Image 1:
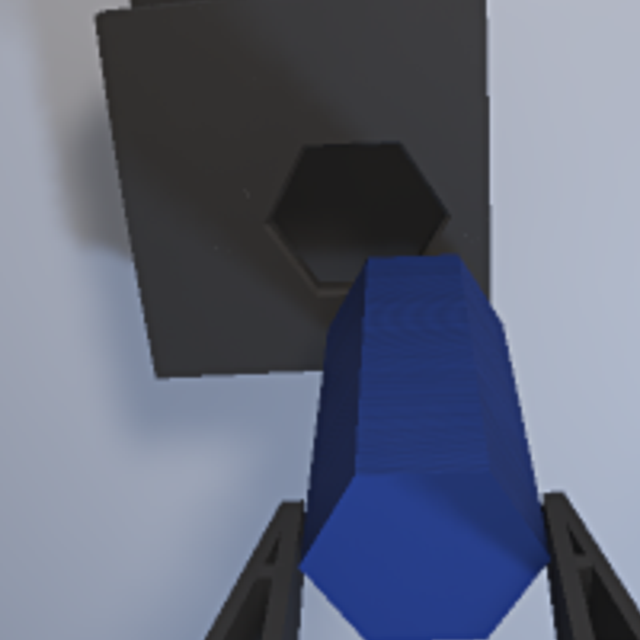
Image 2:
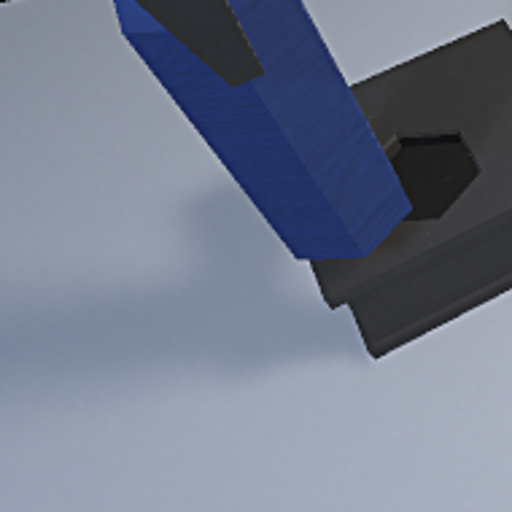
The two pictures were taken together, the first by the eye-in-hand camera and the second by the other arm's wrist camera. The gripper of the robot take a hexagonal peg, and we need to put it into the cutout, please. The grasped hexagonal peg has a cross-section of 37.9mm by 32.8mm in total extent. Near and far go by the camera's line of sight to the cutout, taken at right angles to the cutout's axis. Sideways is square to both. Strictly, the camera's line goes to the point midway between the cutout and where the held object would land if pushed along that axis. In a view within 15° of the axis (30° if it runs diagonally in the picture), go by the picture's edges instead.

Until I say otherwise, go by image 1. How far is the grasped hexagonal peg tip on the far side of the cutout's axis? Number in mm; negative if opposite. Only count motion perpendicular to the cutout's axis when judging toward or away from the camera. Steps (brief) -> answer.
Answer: Image 1: leading end at (415, 326), cutout at (356, 220)
Image 2: leading end at (346, 211), cutout at (416, 175)
Let g be the gap along the axis, d the offset away from image 1's camera, and s the offset to the right in image 1
s ≈ 13.2 mm
In image 1 it looks 21.4 mm out along the axis: 0.38 g + 0.92 d - 0.07 s = 21.4
In image 2 it looks -0.4 mm out along the axis: 0.72 g + 0.07 d - 0.69 s = -0.4
Solving: g = 10.1 mm, d = 20.1 mm
Final answer: 20.1
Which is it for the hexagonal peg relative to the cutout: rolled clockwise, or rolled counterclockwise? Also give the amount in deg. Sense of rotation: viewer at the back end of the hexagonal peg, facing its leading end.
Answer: Clockwise, 1 deg
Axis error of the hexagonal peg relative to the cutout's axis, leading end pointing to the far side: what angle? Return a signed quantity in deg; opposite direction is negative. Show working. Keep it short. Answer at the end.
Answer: Leading end at (415, 326)
50 mm back along its center line: (420, 454)
If it were straight, that would be at (419, 462)
The difference has a component of 7.1 px to the near side
At about 4.7 px/mm, that's 7.1 / 4.7 = 1.5 mm
Its back end leans asin(1.5 / 50) = 2° that way, so its leading end points to the far side
Final answer: 2
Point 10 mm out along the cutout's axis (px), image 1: (354, 239)
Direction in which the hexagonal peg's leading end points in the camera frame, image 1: [0.00, -0.52, 0.85]
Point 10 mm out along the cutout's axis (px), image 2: (403, 153)
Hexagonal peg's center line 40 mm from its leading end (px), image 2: (281, 111)
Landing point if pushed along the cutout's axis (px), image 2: (361, 232)
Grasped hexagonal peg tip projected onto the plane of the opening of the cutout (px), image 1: (414, 305)
